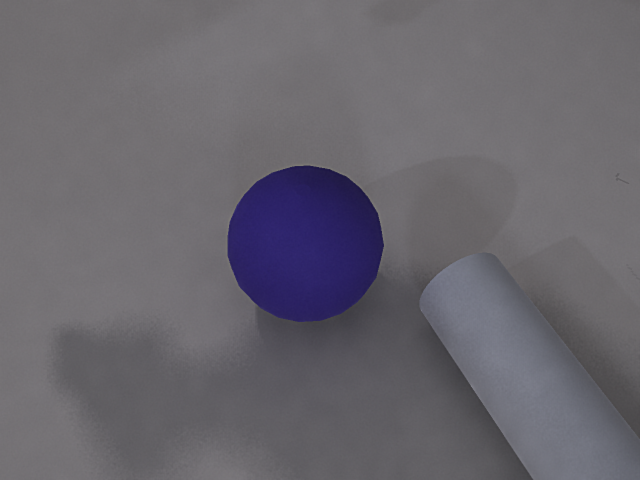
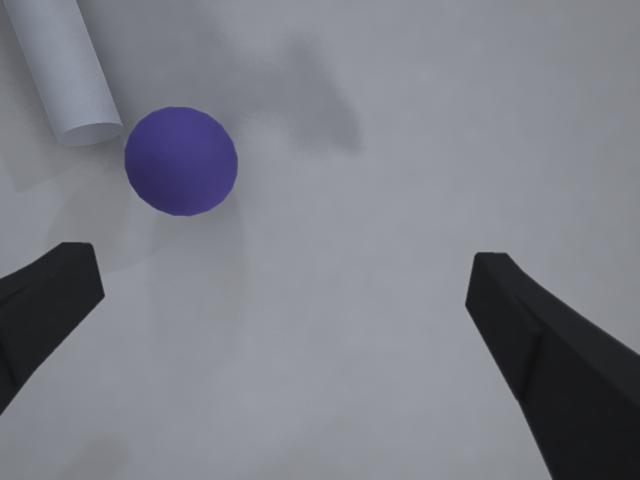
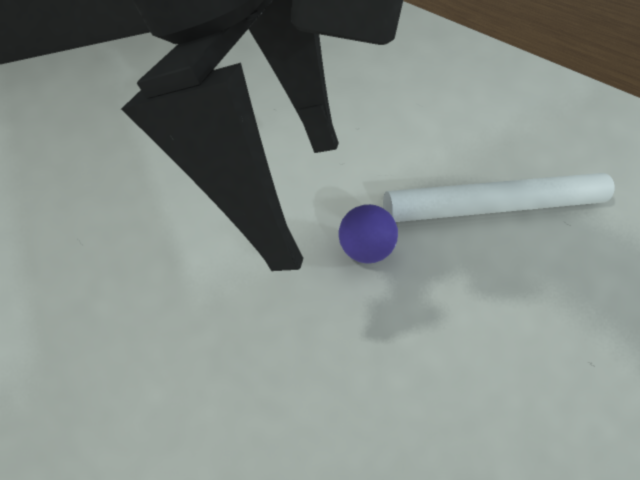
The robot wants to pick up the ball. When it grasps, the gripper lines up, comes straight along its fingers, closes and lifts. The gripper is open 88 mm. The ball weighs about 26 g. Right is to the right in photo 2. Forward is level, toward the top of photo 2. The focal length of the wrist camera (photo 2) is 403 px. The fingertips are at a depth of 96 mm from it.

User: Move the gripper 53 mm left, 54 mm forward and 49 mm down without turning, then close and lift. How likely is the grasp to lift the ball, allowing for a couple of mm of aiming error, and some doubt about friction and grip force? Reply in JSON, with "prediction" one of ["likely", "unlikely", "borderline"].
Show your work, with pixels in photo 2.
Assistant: Open fingertips: (24, 98) and (272, 102)
Their height above the table: 43 mm
Way in: clear.
Between the pads: nothing. They close 2 mm to the side of it.
Answer: {"prediction": "unlikely"}
